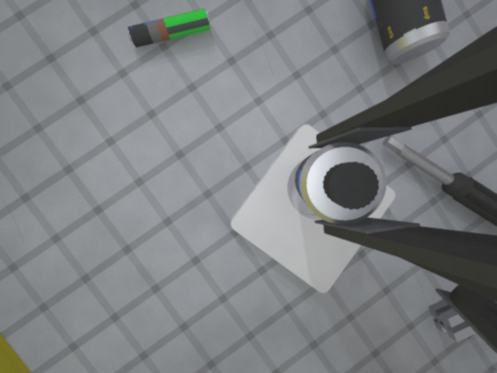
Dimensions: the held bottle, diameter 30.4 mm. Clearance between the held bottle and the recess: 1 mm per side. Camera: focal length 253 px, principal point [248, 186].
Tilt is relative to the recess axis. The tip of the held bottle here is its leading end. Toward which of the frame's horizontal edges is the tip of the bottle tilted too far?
Toward the top edge

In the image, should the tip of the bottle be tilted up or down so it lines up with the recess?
down

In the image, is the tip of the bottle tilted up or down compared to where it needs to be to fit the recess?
up

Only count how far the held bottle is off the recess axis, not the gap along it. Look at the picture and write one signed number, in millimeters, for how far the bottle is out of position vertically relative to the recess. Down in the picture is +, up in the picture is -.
-5 mm

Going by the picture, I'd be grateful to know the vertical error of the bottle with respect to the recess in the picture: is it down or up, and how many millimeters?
Up, 5 mm

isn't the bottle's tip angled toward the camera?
no

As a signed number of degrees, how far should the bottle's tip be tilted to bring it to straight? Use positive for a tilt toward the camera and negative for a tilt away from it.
+11°
